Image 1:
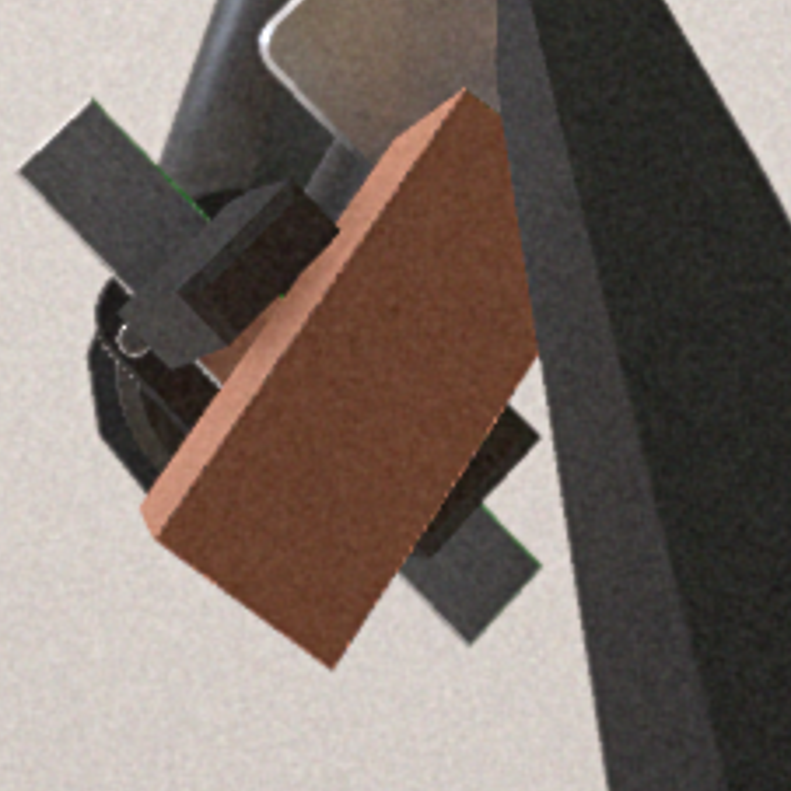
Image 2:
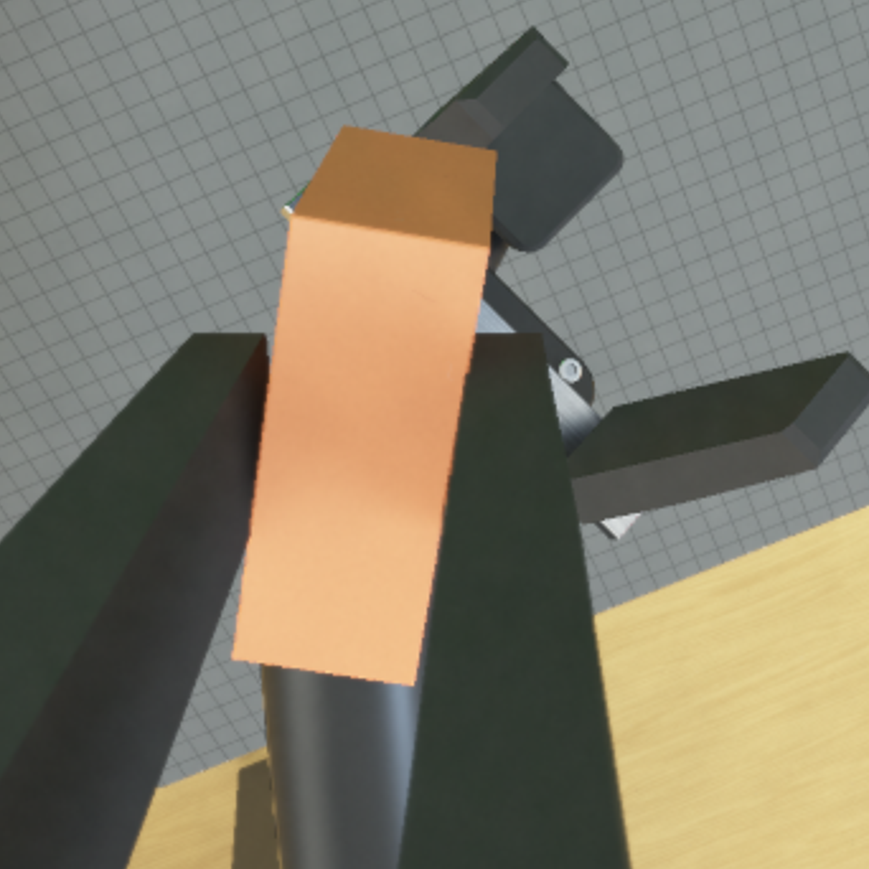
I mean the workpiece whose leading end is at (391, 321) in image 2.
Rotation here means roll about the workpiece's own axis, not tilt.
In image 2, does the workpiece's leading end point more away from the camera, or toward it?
Away
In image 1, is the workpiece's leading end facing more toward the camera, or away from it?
Toward
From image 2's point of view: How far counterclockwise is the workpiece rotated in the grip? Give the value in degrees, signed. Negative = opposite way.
-10
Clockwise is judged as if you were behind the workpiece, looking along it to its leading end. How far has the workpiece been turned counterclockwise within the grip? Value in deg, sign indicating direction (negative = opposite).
-10
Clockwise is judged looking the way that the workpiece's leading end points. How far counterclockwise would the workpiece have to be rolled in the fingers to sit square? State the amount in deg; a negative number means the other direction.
10
